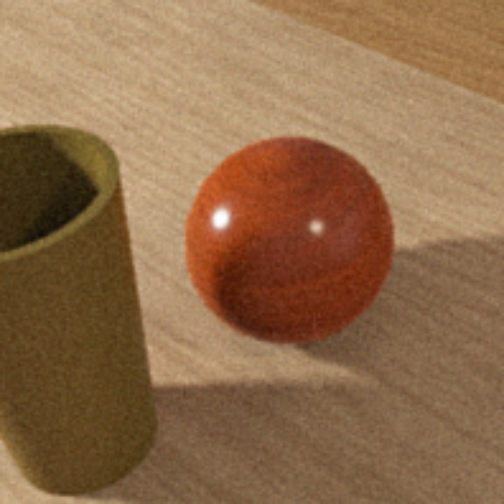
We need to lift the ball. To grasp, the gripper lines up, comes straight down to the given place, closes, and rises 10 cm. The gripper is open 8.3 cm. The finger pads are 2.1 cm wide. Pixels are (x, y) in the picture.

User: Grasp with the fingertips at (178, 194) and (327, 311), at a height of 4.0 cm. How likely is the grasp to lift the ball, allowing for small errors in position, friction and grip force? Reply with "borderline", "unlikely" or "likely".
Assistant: likely
